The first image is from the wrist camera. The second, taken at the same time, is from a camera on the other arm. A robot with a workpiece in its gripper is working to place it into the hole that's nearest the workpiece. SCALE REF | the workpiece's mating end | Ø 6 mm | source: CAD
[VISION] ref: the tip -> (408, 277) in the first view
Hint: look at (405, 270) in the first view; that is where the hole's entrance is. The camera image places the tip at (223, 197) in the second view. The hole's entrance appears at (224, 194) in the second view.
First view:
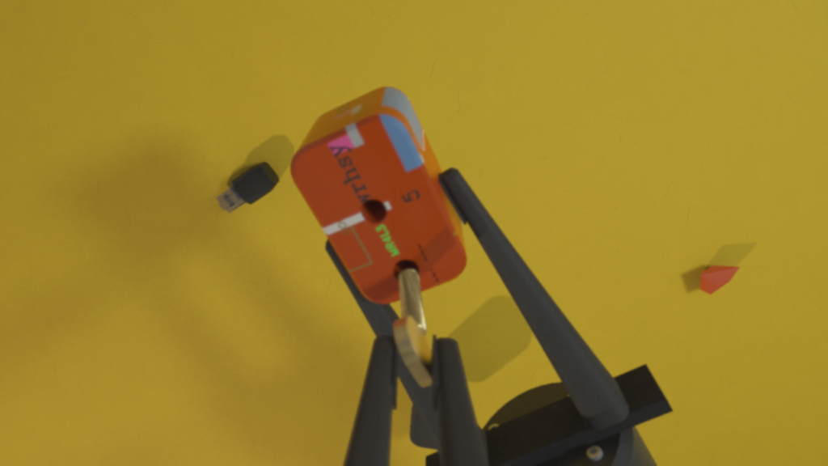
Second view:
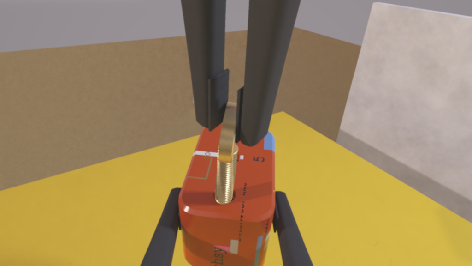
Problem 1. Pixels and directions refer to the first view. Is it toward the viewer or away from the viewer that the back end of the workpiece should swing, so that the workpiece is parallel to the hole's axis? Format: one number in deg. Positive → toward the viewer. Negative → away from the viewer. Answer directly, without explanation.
3.4
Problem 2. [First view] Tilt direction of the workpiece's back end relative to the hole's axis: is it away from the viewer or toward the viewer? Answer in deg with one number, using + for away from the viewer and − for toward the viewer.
3.4
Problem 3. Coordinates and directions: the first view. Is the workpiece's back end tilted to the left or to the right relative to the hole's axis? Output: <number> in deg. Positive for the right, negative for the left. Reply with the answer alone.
4.9
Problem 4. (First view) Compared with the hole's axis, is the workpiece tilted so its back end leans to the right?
yes
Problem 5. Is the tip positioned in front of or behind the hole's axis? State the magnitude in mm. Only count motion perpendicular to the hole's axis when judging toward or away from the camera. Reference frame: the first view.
behind, 1.8 mm
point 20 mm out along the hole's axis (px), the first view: (404, 313)
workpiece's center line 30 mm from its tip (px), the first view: (416, 351)
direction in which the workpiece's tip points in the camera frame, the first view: [-0.08, -0.52, 0.85]
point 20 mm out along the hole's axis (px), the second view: (226, 149)
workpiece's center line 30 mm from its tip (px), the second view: (229, 131)
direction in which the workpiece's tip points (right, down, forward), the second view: [-0.09, 0.75, 0.66]
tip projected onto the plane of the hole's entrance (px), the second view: (223, 198)
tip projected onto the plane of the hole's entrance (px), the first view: (408, 276)
